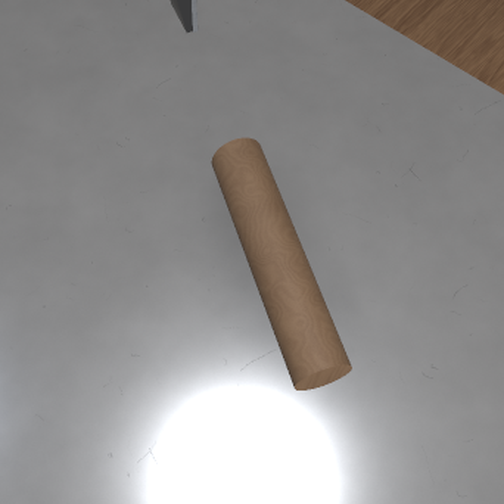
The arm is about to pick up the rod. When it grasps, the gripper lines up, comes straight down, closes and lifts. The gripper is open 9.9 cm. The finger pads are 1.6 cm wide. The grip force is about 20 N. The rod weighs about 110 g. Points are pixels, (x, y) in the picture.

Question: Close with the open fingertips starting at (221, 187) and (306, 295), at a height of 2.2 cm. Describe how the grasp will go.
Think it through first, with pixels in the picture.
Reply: Way in: a finger hits the rod at (299, 292).
Answer: A finger hits the rod on the way in.
